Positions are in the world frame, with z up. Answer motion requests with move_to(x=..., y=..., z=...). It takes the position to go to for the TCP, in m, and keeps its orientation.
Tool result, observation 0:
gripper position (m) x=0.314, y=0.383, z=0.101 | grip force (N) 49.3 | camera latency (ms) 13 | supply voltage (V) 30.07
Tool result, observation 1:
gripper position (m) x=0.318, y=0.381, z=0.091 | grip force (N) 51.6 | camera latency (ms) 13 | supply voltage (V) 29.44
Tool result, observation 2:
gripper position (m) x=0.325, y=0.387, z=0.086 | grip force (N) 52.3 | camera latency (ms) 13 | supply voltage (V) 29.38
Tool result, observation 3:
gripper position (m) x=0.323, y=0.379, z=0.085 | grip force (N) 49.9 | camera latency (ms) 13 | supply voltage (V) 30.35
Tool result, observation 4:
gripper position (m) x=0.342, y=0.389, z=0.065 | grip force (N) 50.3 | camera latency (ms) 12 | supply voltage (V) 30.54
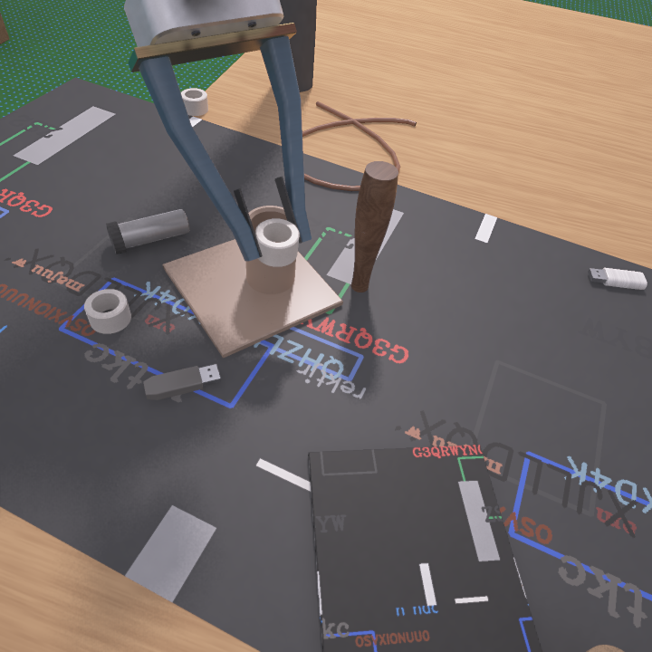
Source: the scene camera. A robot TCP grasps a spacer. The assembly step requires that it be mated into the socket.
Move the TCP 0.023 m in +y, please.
move_to(x=0.342, y=0.412, z=0.065)
